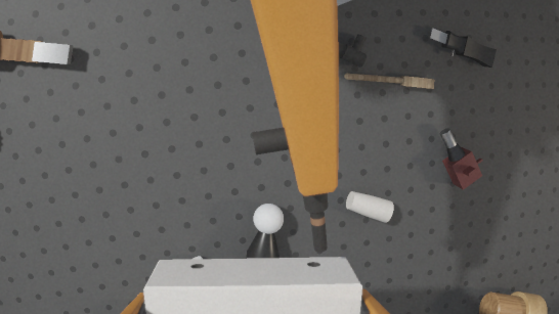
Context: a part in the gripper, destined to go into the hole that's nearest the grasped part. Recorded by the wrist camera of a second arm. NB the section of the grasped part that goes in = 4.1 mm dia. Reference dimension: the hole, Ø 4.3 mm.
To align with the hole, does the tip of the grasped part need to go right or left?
left
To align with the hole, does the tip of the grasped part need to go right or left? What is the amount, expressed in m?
left, 0.0020 m
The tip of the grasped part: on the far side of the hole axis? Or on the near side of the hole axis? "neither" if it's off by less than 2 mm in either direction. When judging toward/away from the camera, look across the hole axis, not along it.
near side
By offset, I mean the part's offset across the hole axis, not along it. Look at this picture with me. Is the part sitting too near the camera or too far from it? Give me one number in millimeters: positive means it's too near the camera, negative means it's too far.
+5.8 mm
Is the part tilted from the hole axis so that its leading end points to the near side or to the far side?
far side
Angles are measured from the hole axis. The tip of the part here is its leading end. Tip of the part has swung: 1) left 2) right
2
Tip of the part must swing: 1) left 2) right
1
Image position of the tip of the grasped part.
(320,248)
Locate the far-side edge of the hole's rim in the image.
(313,262)
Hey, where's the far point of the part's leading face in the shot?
(320,244)
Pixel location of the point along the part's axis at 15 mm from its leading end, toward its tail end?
(316,205)
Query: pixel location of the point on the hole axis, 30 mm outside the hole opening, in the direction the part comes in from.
(316,170)
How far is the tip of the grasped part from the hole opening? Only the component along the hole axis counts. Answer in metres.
0.0075 m
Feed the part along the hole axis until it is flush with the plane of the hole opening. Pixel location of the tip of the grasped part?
(319,271)
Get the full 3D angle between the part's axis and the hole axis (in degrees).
18°
